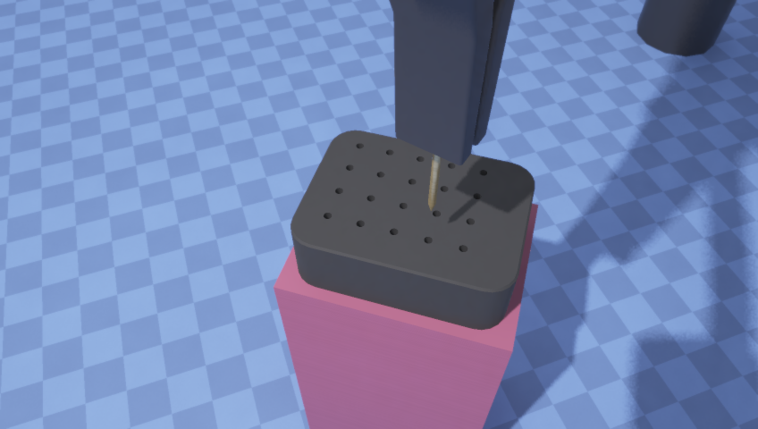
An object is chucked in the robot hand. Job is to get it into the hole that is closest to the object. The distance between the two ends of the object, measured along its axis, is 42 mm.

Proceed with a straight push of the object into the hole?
Yes. It's lined up and straight, so guide it straight in.
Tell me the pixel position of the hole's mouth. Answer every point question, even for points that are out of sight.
(428, 240)
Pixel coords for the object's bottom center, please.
(431, 210)
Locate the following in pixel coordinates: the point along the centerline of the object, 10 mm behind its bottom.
(434, 181)
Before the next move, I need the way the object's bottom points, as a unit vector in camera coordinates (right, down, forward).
[0.00, 0.63, 0.78]
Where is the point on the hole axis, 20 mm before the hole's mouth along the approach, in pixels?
(434, 186)
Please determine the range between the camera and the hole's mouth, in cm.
14.9 cm
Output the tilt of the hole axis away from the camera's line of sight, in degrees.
37
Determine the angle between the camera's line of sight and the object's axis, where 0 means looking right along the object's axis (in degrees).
40
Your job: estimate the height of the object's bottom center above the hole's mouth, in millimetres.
12
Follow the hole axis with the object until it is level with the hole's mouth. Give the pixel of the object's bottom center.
(427, 240)
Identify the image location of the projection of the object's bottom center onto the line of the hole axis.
(431, 210)
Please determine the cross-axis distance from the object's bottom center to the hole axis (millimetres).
0
